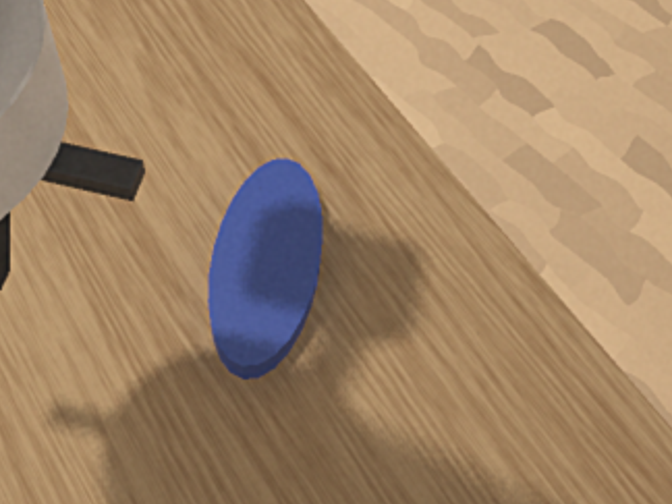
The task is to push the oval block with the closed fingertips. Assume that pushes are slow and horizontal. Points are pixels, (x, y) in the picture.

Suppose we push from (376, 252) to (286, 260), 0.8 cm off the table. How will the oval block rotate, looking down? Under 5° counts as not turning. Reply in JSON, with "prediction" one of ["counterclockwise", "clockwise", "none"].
{"prediction": "none"}
